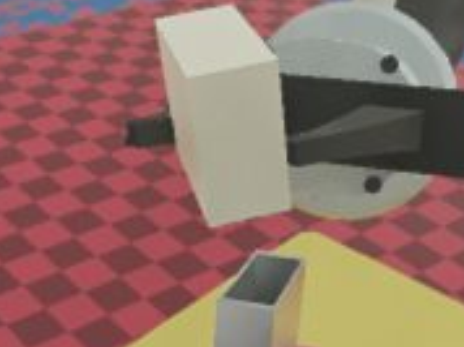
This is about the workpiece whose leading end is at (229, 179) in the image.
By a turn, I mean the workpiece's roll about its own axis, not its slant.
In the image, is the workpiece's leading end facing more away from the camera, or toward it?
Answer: away

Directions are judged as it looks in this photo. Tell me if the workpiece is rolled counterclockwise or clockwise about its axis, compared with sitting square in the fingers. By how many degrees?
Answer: counterclockwise, 28°

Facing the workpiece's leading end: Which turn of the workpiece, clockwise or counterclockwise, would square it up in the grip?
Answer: counterclockwise

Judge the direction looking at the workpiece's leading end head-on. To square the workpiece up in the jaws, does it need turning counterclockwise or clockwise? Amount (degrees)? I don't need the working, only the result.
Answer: counterclockwise, 28°

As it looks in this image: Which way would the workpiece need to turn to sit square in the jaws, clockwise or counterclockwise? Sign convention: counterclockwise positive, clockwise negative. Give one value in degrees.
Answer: -28
